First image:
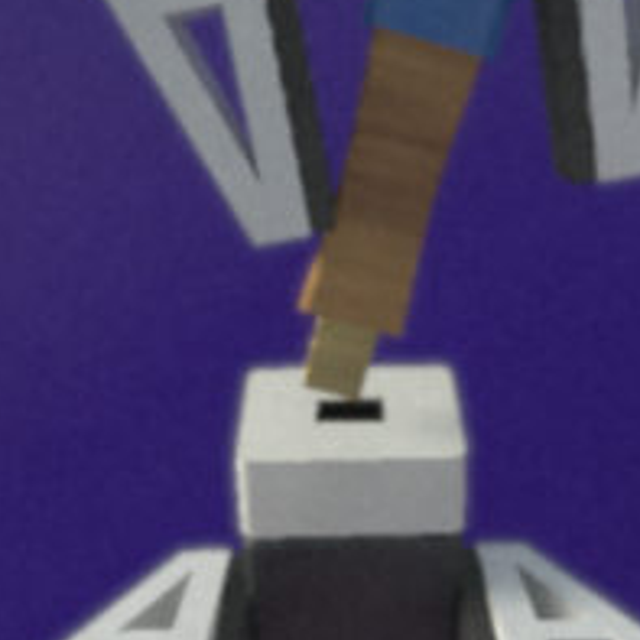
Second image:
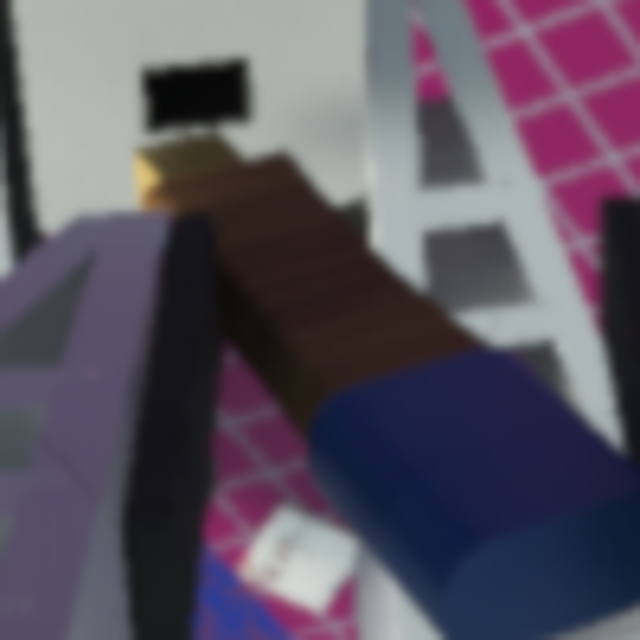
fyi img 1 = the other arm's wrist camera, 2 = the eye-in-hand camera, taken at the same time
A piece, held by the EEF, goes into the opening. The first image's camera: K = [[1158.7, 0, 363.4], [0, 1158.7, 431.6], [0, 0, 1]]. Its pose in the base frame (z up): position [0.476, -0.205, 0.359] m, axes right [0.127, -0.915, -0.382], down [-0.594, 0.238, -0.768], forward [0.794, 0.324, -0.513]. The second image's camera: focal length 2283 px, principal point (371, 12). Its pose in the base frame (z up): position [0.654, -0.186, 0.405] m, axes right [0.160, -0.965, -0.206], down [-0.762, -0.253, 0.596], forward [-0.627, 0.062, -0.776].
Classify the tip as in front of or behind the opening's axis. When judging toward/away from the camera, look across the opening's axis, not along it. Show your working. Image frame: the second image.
The second image: tip at (176, 165), opening at (197, 96)
The first image: tip at (330, 388), opening at (350, 410)
Let g be the gap along the axis, d the offset away from the second image's camera, and s the offset to the right in the second image
s ≈ -1.9 mm
In the second image it looks 3.7 mm out along the axis: 0.58 g + 0.82 d + 0.01 s = 3.7
In the first image it looks 2.0 mm out along the axis: 0.89 g - 0.46 d + 0.04 s = 2.0
Solving: g = 3.4 mm, d = 2.1 mm
Answer: behind

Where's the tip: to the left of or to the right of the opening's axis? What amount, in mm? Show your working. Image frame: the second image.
Tip at (176, 165), opening at (197, 96)
Gap along the axis ≈ 3.5 mm
Pushed straight in, it lands at (170, 130)
Its miss has a component of 32.7 px to the left
Scale that way ≈ 16.96 px/mm
Offset = 32.7 / 16.96 = 1.9 mm
Answer: left, 1.9 mm

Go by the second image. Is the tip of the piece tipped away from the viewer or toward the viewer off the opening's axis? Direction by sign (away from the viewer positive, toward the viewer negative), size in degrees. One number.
+9

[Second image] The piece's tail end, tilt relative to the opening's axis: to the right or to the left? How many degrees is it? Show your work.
Tip at (176, 165)
30 mm back along its center line: (410, 412)
If it were straight, that would be at (239, 539)
The difference has a component of 190.0 px to the right
At about 21.19 px/mm, that's 190.0 / 21.19 = 9.0 mm
Its tail end leans asin(9.0 / 30) = 17° that way, so its tip points to the left
Answer: right, 17°

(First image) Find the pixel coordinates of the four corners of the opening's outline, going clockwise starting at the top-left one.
(318, 400), (381, 399), (382, 420), (318, 421)

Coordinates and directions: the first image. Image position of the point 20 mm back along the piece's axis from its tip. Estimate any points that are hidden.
(391, 172)

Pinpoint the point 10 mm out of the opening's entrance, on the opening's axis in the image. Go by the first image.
(347, 311)

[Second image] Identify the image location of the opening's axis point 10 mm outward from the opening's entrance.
(216, 198)

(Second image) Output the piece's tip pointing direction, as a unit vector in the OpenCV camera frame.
[-0.44, -0.33, 0.83]

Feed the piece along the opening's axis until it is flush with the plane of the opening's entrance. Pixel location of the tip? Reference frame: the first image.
(331, 422)
